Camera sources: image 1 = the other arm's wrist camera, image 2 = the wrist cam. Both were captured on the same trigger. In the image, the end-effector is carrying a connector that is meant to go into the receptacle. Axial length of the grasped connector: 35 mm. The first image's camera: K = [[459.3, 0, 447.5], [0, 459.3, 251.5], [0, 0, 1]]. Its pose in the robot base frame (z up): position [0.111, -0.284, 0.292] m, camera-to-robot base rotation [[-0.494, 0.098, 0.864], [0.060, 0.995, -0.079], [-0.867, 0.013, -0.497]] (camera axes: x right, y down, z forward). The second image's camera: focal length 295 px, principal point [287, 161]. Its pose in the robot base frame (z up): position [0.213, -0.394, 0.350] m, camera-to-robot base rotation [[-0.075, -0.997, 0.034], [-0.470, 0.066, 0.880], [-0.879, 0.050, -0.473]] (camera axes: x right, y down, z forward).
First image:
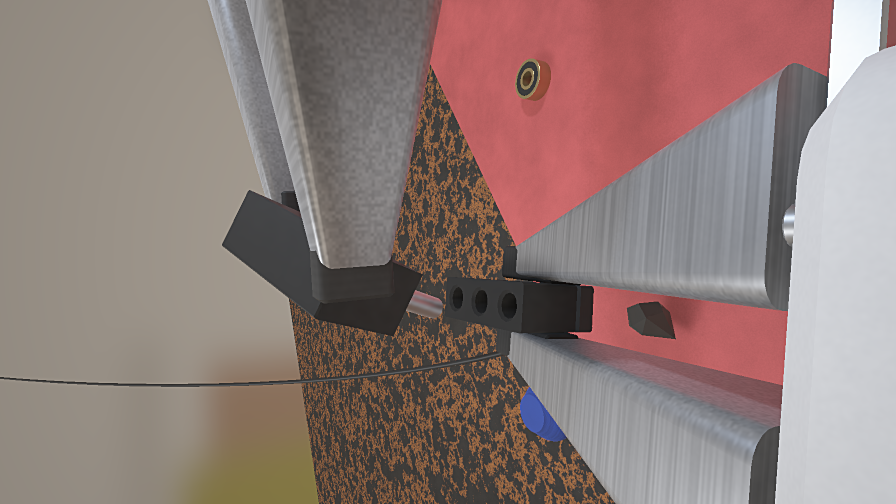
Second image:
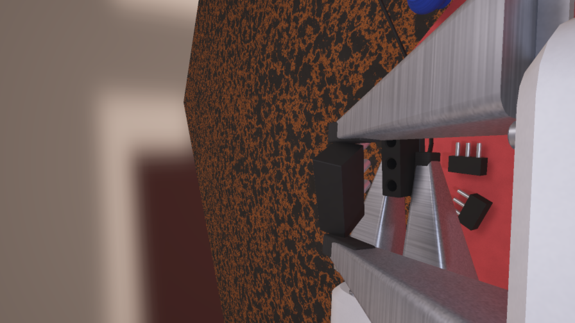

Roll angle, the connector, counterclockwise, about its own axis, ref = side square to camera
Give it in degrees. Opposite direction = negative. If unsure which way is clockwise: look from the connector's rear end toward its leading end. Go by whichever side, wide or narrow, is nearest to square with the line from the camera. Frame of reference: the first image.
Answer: -8
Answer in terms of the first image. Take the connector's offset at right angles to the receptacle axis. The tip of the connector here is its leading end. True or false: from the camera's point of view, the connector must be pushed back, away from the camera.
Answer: False
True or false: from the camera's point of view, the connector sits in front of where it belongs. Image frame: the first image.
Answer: False
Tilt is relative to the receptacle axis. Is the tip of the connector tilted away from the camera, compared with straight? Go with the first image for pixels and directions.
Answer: Yes
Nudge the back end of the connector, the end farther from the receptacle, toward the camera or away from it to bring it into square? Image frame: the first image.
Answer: Away from it
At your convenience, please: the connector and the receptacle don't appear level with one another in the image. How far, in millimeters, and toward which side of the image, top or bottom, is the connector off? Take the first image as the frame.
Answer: Toward the top, 3 mm
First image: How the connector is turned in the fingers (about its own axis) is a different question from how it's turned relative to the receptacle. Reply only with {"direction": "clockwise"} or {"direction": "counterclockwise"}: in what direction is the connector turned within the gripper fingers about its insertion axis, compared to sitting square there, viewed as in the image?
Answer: {"direction": "clockwise"}
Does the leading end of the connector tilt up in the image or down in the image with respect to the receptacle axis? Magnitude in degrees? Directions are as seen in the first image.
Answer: down, 11°
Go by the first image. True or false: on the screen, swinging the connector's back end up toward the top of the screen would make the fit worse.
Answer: True
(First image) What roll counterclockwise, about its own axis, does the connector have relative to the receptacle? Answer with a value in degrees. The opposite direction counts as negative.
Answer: -16
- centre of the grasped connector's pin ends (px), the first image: [400, 288]
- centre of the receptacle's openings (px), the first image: [479, 301]
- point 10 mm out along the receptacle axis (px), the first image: [446, 300]
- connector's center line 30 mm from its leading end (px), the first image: [300, 253]
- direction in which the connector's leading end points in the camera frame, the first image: [0.56, 0.29, 0.78]
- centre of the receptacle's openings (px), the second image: [390, 163]
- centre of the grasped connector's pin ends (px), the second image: [366, 163]
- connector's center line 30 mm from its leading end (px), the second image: [335, 194]
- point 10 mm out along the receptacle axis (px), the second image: [378, 164]
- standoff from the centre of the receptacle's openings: 22 mm
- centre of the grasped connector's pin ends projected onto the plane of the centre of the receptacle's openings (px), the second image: [394, 160]
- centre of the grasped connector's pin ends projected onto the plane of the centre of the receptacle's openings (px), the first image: [476, 291]
